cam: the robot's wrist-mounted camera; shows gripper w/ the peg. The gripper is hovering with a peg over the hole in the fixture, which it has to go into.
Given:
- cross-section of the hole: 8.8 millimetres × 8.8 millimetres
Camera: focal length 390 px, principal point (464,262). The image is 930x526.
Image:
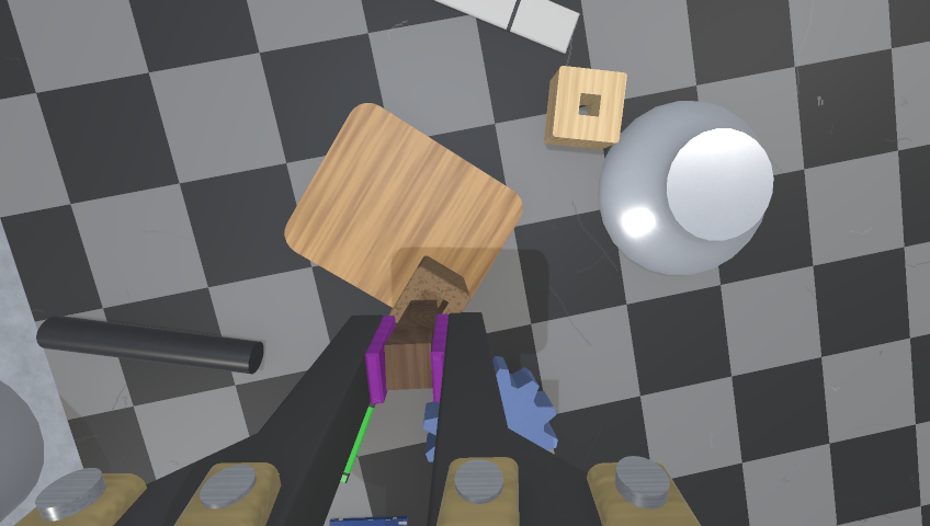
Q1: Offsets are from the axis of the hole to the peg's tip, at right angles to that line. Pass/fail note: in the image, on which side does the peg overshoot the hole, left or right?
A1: Left
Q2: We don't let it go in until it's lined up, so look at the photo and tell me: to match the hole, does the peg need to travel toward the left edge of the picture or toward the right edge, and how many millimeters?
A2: Toward the right edge, 1.3 mm
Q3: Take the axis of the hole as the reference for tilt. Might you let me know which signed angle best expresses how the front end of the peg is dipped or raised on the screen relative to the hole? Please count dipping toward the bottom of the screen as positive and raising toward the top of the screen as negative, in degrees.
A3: +3°
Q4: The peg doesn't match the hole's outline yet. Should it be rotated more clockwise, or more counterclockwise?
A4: It should be rotated more clockwise.
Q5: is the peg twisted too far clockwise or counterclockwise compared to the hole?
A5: counterclockwise
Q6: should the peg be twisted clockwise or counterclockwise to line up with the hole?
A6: clockwise
